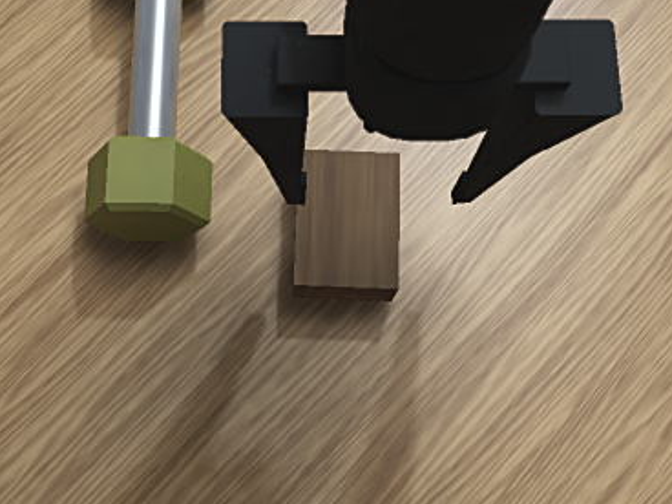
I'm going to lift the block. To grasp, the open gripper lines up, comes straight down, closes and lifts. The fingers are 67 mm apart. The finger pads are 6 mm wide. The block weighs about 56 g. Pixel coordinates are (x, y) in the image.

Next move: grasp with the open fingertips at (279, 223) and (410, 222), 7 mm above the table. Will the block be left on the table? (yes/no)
no
